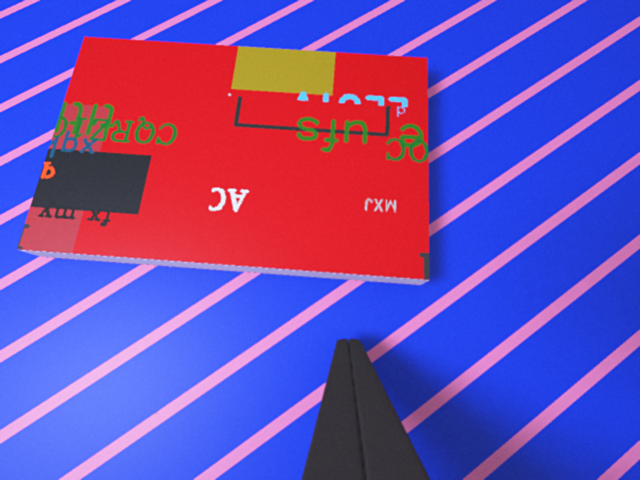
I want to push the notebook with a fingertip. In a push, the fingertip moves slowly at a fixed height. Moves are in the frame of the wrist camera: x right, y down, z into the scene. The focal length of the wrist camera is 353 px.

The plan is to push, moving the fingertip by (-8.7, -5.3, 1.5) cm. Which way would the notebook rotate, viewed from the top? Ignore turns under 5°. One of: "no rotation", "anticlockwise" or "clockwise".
clockwise

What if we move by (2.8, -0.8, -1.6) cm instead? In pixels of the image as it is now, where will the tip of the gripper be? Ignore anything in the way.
(443, 333)
